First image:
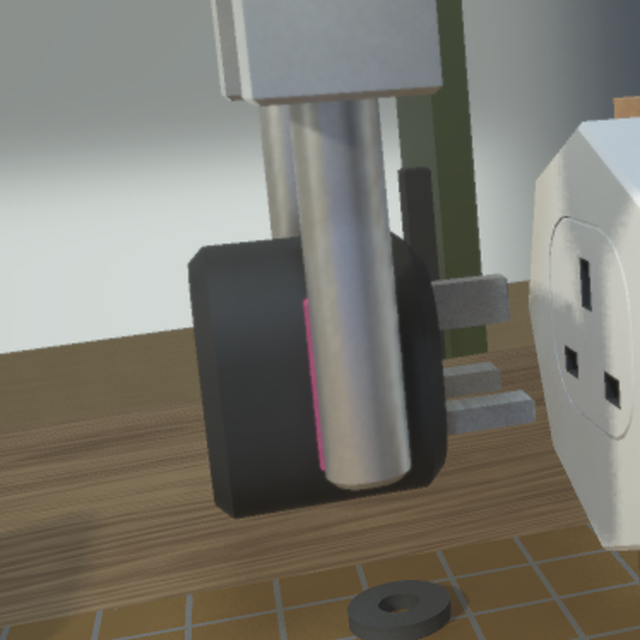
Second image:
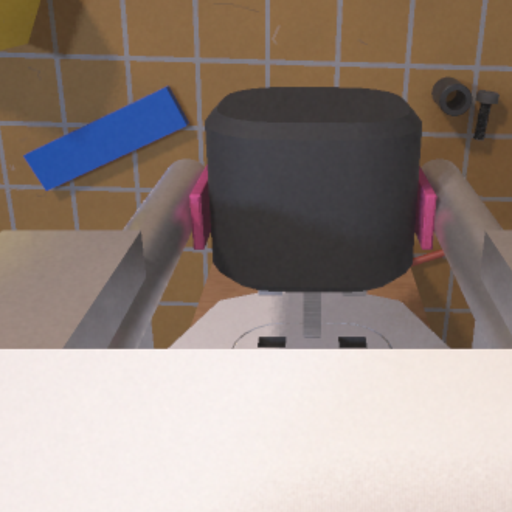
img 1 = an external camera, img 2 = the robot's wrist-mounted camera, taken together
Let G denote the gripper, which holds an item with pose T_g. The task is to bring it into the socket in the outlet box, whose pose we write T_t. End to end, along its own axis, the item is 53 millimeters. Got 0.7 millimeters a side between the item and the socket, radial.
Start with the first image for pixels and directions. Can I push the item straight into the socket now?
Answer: Yes. It's lined up and straight, so guide it straight in.
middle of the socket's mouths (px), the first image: (587, 324)
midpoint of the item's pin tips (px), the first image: (509, 338)
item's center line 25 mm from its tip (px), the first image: (370, 356)
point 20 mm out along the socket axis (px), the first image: (481, 339)
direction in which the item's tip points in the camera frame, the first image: [0.95, -0.11, 0.29]
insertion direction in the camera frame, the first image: [0.95, -0.11, 0.29]
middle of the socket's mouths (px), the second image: (312, 363)
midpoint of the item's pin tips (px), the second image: (312, 312)
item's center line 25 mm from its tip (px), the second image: (312, 220)
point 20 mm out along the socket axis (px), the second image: (312, 295)
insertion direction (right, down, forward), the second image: [0.00, 0.94, 0.34]
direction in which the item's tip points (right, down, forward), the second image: [-0.01, 0.94, 0.34]
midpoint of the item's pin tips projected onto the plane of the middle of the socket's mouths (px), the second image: (312, 362)
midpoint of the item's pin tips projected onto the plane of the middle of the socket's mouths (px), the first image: (588, 327)

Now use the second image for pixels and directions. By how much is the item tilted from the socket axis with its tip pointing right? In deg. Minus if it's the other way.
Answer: 0
